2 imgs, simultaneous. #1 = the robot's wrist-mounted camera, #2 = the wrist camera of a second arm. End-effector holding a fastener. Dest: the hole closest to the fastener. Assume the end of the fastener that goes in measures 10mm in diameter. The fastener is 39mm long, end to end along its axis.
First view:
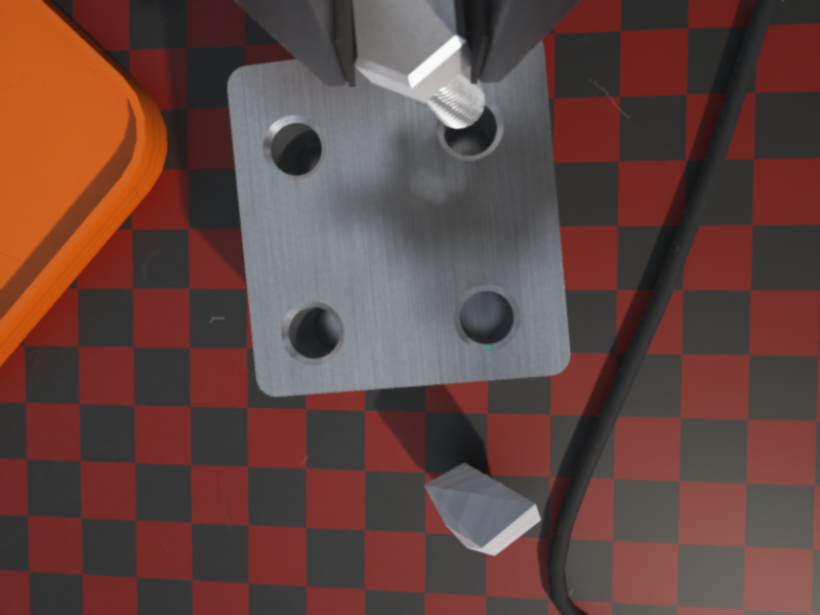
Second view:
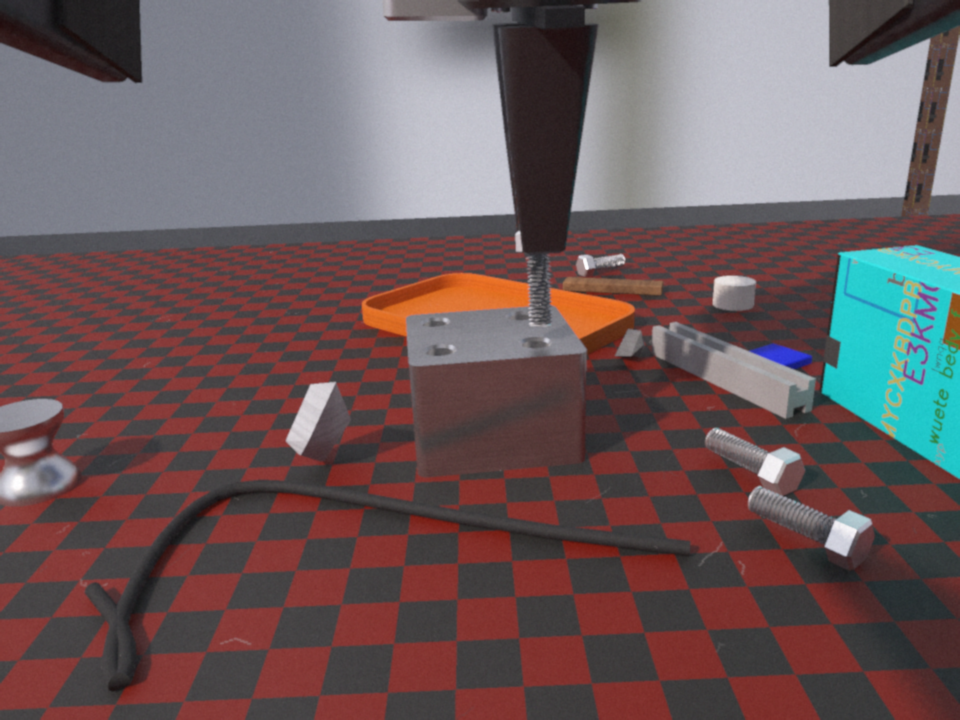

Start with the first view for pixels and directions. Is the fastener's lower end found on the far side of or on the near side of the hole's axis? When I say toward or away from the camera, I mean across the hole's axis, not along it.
Far side
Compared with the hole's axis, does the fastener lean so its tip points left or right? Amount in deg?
Right, 11°
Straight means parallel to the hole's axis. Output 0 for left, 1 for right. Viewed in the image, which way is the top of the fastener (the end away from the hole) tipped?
0
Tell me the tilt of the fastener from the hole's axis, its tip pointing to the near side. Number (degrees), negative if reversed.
-1
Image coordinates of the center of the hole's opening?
(469, 126)
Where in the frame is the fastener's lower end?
(460, 103)
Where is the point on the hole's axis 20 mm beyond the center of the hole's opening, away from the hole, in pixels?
(470, 94)
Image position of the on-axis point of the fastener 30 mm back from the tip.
(420, 42)
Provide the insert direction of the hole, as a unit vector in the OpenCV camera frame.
[0.09, -0.03, 0.99]
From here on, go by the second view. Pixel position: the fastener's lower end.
(541, 325)
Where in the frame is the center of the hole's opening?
(535, 342)
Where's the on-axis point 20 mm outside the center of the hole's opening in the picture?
(534, 296)
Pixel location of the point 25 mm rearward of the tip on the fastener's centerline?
(538, 264)
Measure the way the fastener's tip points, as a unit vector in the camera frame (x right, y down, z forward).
[0.06, 0.98, 0.18]
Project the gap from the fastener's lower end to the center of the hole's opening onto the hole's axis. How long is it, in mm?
6.9 mm
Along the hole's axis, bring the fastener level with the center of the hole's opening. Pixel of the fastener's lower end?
(541, 340)
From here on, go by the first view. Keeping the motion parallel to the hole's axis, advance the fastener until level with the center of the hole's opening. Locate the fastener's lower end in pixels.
(460, 114)
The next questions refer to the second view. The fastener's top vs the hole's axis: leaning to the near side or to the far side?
Far side
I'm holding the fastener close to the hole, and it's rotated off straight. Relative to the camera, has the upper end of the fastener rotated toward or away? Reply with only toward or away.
away
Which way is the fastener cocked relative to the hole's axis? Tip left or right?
Right
